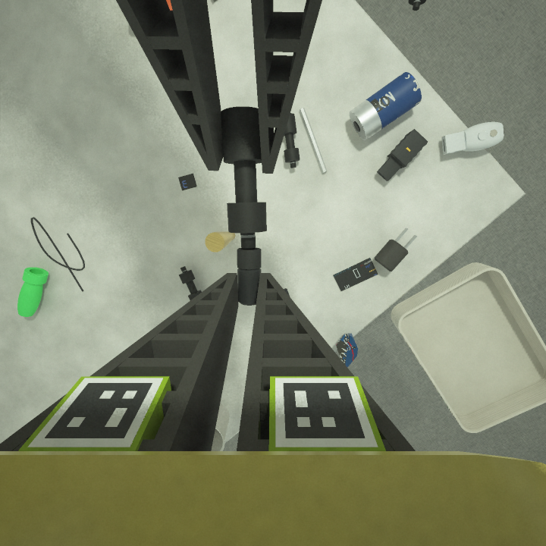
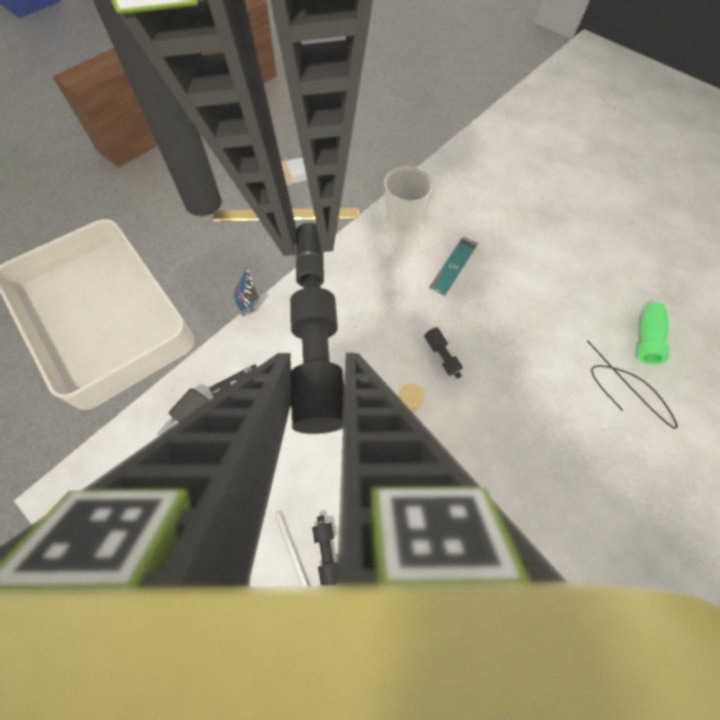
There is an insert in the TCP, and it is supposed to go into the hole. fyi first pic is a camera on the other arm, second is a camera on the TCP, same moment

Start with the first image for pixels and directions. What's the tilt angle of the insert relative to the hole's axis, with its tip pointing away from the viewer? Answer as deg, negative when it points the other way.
0
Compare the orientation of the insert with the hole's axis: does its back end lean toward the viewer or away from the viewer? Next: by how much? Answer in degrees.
0 degrees
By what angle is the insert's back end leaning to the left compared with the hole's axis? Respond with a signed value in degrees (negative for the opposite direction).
2
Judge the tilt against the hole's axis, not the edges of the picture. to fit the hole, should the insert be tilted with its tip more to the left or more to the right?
left
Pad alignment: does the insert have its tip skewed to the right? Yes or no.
Yes
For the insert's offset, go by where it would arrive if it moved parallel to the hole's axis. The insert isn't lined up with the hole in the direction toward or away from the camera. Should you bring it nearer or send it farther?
Nearer
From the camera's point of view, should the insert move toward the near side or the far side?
Toward the near side.
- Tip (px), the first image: (248, 247)
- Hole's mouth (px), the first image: (249, 248)
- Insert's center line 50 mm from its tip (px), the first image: (243, 122)
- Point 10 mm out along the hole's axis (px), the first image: (248, 225)
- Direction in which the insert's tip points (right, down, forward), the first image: [0.03, 0.98, 0.21]
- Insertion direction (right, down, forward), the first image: [-0.01, 0.98, 0.21]
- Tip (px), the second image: (312, 284)
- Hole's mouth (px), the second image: (310, 281)
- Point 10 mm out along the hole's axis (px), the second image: (310, 304)
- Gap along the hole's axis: 0.3 mm
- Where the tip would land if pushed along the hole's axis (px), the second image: (312, 283)
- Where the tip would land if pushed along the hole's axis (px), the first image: (248, 248)
